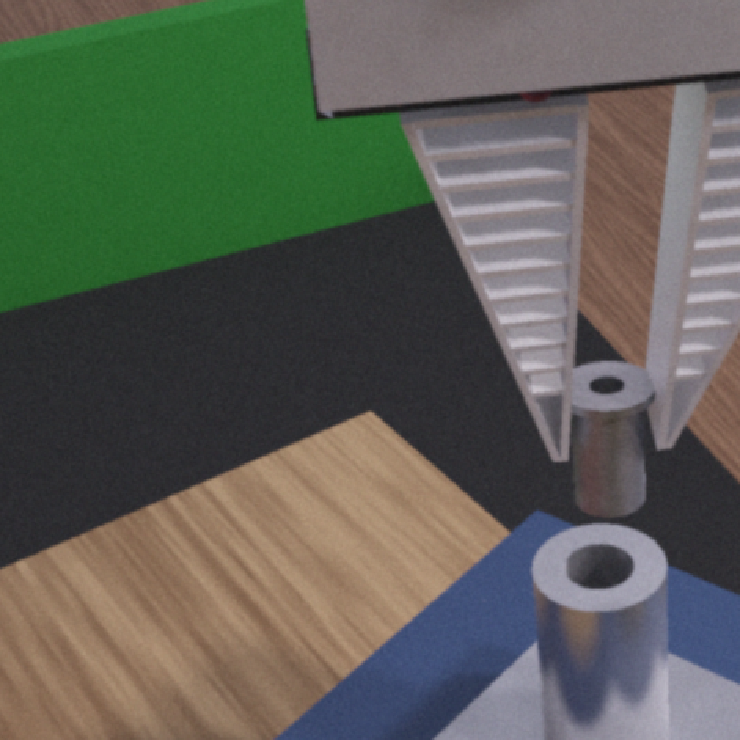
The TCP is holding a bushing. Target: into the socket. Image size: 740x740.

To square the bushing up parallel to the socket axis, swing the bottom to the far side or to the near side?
far side
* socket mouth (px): x=599, y=566
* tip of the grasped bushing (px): x=610, y=497
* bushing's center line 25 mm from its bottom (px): x=606, y=390
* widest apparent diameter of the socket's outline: 70 px
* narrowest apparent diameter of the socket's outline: 45 px
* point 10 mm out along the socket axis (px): x=597, y=529
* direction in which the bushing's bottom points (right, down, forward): [0.05, 0.84, 0.54]
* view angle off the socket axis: 50 degrees
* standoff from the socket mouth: 18.0 mm
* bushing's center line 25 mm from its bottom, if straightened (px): x=606, y=395
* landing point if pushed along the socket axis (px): x=612, y=566
